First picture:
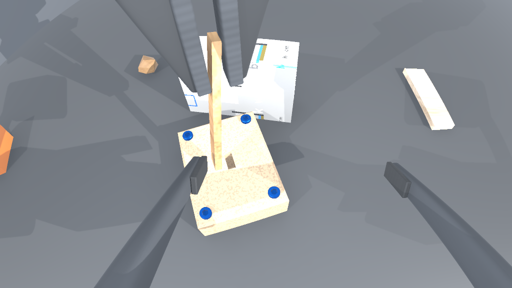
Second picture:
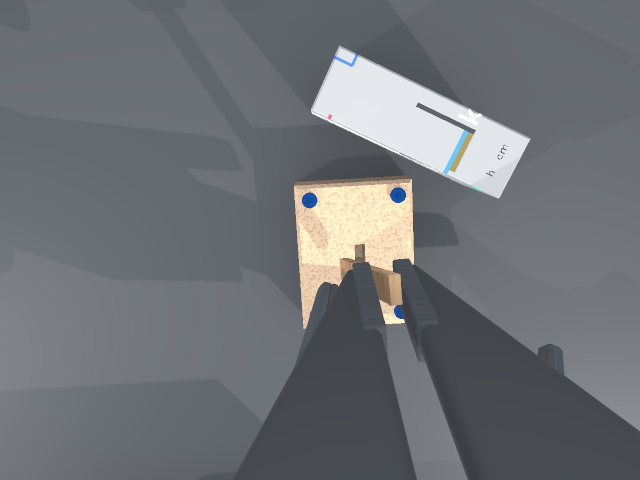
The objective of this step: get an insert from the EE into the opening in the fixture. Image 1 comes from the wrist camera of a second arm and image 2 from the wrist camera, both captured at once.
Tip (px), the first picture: [216, 163]
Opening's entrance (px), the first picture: [229, 161]
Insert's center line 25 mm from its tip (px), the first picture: [215, 123]
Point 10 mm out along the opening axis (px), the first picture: [227, 150]
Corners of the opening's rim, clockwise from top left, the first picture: [224, 155], [231, 153], [235, 167], [228, 169]
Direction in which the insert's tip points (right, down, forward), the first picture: [-0.08, 0.69, 0.72]
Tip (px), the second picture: [344, 268]
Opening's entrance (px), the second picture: [360, 255]
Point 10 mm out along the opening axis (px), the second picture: [362, 261]
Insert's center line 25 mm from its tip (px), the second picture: [360, 275]
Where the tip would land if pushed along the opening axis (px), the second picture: [343, 264]
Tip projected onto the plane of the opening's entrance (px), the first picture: [219, 170]

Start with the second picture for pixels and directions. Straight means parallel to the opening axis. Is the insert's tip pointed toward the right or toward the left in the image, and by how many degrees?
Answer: Toward the left, 9°

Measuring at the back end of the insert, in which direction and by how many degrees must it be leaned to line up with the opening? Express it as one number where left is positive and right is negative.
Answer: +9°

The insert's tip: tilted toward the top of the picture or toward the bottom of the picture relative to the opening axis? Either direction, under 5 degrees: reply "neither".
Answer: Down

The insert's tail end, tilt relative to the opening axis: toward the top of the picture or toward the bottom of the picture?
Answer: Up

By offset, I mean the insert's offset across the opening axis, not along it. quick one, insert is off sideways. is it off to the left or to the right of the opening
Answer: to the left

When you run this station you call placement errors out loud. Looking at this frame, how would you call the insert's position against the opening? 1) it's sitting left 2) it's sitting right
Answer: 1

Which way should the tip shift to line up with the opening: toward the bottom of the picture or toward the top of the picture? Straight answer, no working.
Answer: Up

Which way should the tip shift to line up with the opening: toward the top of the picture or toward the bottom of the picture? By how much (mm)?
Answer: Up, 3 mm

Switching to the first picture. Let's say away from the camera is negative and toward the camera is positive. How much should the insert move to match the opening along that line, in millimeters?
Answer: -3 mm

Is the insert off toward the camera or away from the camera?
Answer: toward the camera
